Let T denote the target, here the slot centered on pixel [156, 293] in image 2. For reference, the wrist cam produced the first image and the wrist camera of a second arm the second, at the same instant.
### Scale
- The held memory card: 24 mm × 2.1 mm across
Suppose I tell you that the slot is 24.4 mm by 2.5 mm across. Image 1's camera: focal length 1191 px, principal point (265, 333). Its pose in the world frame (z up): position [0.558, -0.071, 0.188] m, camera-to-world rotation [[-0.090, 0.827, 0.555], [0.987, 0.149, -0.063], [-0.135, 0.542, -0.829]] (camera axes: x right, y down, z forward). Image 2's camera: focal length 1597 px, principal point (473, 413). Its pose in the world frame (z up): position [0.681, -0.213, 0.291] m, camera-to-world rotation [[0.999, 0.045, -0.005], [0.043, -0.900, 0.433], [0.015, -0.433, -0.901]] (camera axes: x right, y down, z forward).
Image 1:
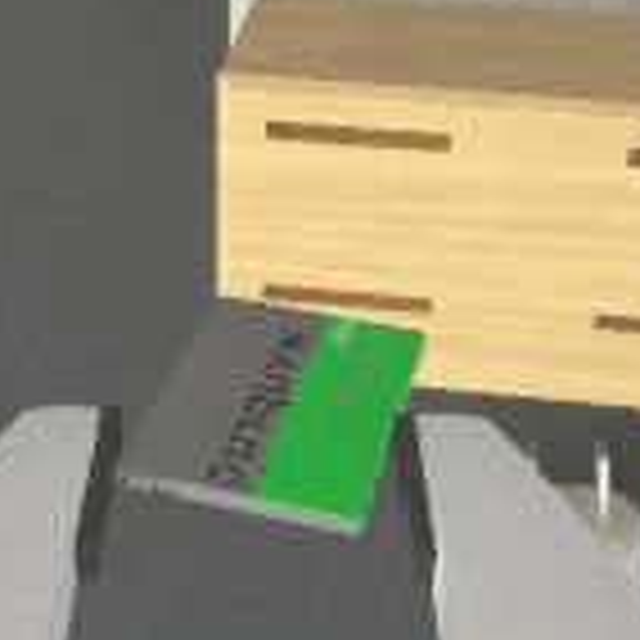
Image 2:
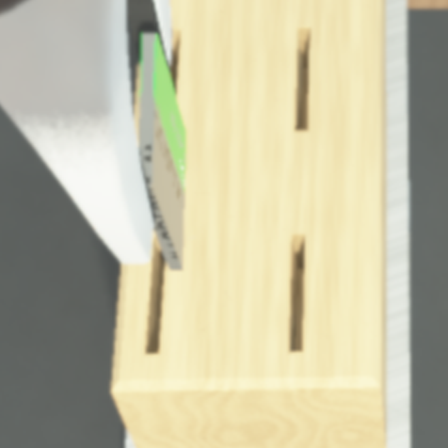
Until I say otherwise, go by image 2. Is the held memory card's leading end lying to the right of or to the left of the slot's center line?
right
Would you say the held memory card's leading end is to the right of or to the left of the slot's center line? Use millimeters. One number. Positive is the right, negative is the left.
8.0
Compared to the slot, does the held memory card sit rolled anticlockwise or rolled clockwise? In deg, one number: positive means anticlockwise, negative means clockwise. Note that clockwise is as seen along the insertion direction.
0
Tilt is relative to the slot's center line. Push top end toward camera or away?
away
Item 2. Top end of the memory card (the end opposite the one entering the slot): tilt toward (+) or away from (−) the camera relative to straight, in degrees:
9°
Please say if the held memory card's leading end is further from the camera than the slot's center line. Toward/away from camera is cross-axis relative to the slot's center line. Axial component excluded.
no
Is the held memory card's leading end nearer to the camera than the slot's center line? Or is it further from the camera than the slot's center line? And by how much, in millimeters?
3.9 mm nearer
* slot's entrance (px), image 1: (358, 136)
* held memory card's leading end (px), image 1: (321, 319)
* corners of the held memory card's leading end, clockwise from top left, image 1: (221, 294), (427, 330), (425, 346), (221, 309)
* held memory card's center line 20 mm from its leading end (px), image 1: (270, 424)
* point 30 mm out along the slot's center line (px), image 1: (339, 247)
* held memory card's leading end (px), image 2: (178, 201)
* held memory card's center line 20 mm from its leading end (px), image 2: (159, 146)
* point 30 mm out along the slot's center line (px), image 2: (125, 199)
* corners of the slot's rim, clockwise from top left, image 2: (153, 234), (167, 234), (158, 353), (144, 353)
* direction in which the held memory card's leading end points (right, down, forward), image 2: [-0.04, 0.28, 0.96]
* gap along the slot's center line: 31.3 mm
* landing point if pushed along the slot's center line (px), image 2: (205, 299)
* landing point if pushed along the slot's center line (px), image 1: (344, 196)
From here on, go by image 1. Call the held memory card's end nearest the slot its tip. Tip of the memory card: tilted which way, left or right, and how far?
9° to the right
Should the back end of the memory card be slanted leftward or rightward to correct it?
It should be slanted rightward.
